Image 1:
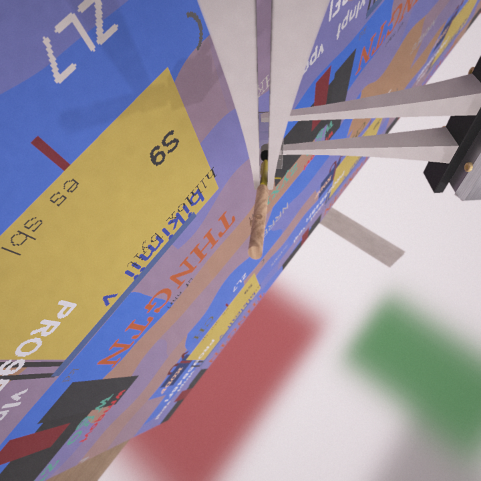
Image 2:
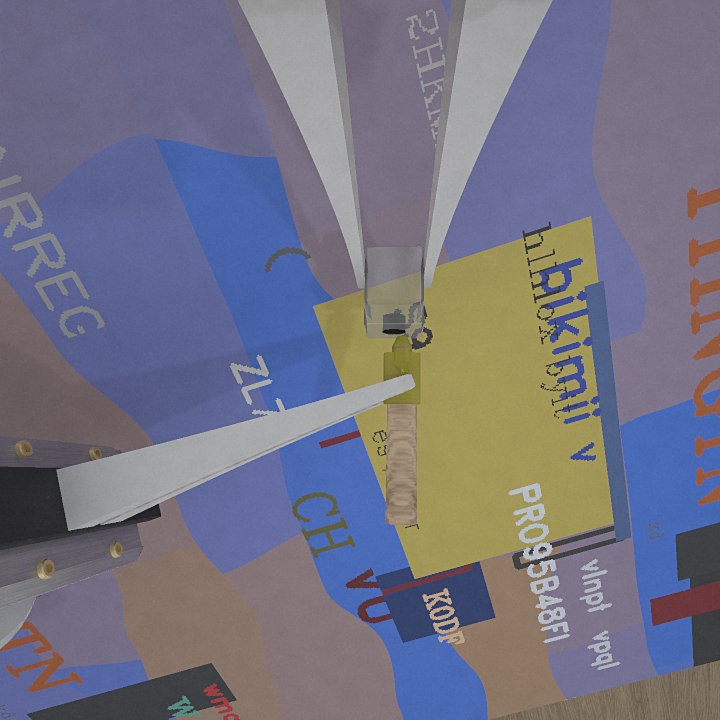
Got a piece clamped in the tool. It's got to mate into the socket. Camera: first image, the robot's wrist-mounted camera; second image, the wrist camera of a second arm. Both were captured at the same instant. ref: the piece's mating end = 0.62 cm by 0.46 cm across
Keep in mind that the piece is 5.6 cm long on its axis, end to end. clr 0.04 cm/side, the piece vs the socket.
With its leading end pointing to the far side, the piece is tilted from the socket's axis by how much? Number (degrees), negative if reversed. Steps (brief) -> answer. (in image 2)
If it were straight, the piece would be seen about 74° from end-on
It's seen about 79° from end-on
Its tail end leans 79 - 74 = 5° to the far side, so its leading end points to the near side
Answer: -5
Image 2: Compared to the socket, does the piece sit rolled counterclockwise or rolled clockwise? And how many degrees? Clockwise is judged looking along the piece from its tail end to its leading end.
0°
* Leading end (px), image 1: [266, 162]
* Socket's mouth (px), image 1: [266, 155]
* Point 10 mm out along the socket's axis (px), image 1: [266, 169]
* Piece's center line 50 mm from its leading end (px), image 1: [256, 241]
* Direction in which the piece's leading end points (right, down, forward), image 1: [0.13, -0.80, 0.59]
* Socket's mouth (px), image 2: [393, 331]
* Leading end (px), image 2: [402, 336]
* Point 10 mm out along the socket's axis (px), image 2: [393, 363]
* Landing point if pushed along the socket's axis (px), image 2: [402, 331]
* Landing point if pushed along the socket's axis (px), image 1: [266, 160]
